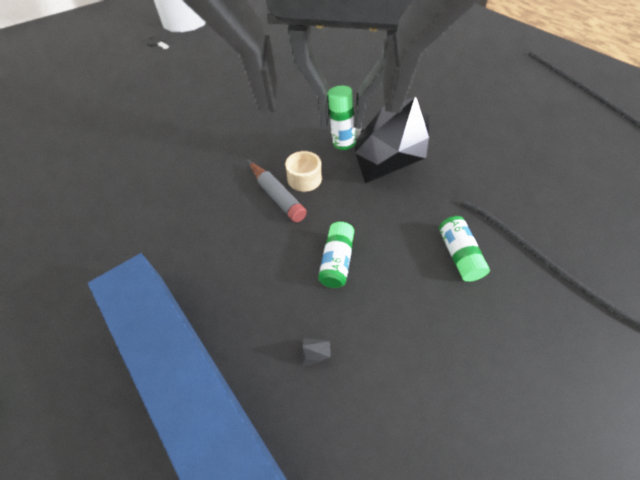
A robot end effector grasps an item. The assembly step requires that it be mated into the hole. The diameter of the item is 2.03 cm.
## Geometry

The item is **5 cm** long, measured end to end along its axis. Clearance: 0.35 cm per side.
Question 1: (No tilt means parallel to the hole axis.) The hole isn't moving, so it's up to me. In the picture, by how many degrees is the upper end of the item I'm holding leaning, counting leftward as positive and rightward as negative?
6°

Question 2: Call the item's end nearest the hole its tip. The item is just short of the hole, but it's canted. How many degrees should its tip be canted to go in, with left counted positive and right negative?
+6°

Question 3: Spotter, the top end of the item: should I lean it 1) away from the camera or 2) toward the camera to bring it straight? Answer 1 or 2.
2

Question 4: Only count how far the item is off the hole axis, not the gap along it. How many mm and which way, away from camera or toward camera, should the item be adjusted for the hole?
11 mm toward the camera.

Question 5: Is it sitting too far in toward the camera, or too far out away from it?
Too far out away from it
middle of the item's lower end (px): [344, 144]
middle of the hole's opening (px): [303, 162]
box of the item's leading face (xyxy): [335, 138, 353, 150]
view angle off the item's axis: 54°
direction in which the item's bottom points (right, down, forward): [0.13, 0.62, 0.78]
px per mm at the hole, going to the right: 1.1
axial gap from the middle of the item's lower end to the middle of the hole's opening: 11 mm
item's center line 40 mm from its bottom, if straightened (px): [346, 104]
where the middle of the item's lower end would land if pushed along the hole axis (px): [344, 153]
